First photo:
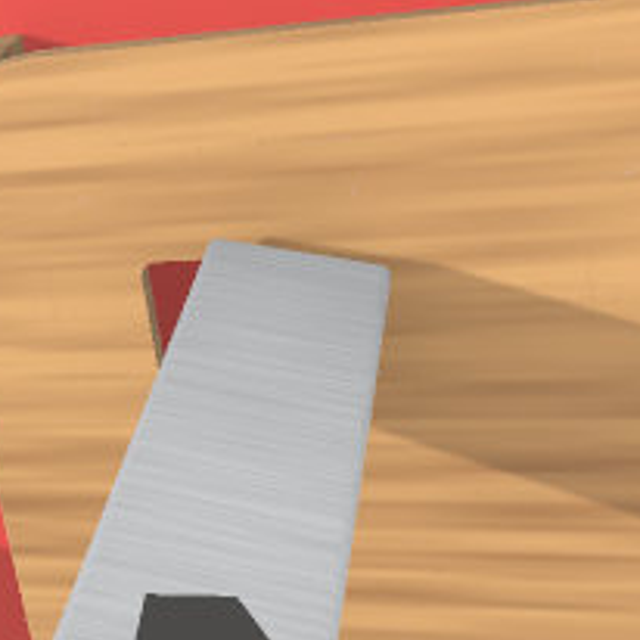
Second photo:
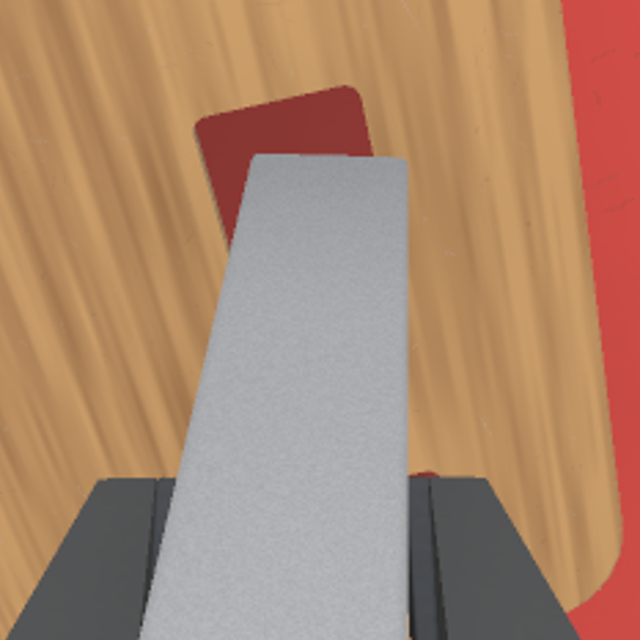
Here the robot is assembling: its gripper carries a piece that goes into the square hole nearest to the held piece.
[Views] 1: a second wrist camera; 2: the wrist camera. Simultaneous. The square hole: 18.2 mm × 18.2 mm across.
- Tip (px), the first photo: (290,328)
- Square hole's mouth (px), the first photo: (243,342)
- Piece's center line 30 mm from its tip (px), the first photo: (234,542)
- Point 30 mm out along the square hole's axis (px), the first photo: (186,531)
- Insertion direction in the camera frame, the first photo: [0.29, -0.37, 0.88]
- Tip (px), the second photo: (328,229)
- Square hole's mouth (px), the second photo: (293,181)
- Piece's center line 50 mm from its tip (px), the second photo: (301,485)
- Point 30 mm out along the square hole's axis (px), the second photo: (293,313)
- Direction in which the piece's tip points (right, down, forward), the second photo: [0.04, -0.60, 0.80]
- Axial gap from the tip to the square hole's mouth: 2.5 mm
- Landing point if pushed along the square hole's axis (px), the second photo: (328,219)
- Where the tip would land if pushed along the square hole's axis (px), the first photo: (293,315)
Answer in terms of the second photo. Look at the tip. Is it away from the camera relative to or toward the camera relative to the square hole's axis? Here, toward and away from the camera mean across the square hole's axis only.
Away
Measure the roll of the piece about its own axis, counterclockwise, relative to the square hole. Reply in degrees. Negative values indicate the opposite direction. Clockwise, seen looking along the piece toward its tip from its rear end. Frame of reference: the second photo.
-13
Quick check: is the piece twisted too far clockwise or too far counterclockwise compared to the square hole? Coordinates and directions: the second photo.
clockwise
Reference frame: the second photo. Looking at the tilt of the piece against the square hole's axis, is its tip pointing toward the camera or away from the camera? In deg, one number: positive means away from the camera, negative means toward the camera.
1
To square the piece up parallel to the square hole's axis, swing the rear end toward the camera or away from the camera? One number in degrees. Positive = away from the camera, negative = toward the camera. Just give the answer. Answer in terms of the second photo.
1
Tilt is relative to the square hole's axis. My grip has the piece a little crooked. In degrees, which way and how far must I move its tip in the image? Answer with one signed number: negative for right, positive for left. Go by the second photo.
4°
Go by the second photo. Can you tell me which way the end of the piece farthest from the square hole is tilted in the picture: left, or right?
Left
